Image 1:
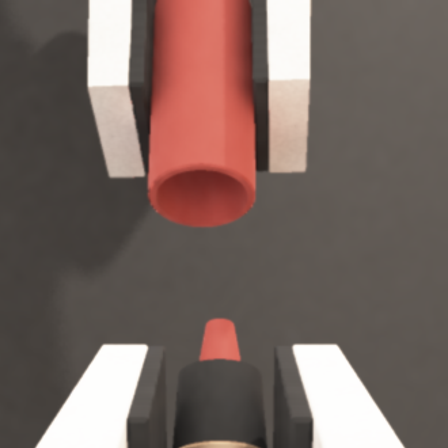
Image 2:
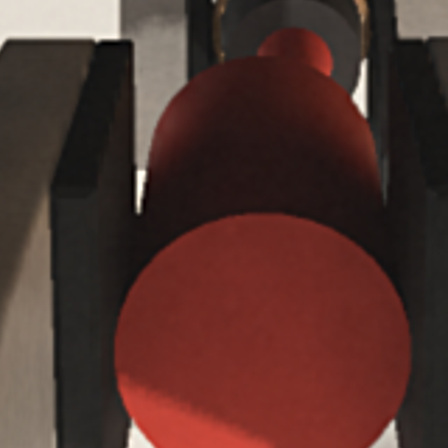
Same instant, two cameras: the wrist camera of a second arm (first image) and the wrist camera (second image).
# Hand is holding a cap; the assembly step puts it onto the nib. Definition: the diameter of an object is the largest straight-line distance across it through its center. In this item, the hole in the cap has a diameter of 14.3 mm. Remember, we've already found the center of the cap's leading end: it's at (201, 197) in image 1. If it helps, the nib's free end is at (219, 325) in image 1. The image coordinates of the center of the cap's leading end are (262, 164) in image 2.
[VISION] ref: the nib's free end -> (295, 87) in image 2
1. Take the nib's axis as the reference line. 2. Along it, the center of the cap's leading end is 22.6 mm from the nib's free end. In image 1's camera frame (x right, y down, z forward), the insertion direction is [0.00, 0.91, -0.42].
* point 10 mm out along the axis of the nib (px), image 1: (219, 266)
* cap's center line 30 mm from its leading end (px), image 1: (203, 49)
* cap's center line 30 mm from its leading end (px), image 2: (262, 307)
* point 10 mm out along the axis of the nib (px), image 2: (297, 119)
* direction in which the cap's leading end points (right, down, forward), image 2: [-0.01, -0.23, 0.97]
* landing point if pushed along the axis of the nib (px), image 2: (261, 88)
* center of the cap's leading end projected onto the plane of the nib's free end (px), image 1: (200, 325)

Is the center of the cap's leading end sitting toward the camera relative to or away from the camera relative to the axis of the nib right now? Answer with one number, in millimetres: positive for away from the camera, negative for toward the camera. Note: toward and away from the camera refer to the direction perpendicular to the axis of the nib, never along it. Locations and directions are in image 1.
0.1

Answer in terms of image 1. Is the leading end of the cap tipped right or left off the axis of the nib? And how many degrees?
0°

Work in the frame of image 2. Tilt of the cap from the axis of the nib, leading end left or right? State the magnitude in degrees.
0°
